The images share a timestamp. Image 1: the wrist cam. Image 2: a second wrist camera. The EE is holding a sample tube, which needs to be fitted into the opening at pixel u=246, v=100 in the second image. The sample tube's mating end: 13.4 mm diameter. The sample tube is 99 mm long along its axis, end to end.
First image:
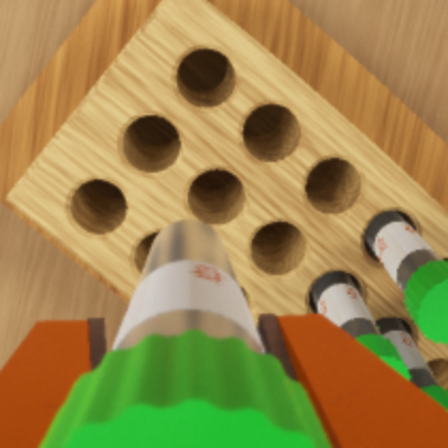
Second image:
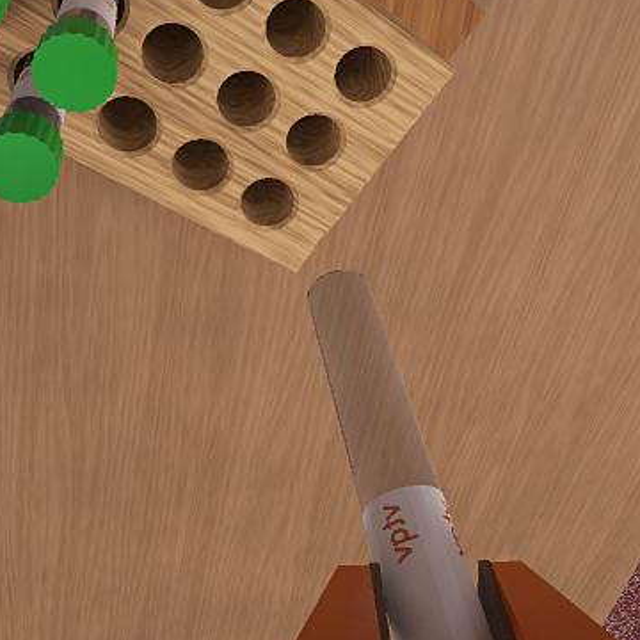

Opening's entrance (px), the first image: (216, 198)
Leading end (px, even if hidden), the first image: (188, 256)
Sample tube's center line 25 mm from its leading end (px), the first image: (188, 281)
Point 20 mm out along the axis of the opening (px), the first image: (219, 218)
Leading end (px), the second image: (337, 290)
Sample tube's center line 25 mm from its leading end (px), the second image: (366, 387)
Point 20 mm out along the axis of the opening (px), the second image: (255, 127)
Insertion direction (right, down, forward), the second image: [-0.17, -0.50, 0.85]
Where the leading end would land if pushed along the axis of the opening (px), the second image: (278, 133)
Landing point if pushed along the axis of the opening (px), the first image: (188, 160)
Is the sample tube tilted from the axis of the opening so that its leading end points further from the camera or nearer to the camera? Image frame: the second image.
Nearer
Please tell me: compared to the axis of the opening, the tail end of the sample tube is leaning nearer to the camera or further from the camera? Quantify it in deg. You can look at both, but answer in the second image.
Further, 11°
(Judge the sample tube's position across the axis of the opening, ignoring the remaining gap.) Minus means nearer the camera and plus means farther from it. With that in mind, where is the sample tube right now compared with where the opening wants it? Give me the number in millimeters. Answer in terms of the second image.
+13 mm
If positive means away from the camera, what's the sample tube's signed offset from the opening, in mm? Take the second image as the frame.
+13 mm
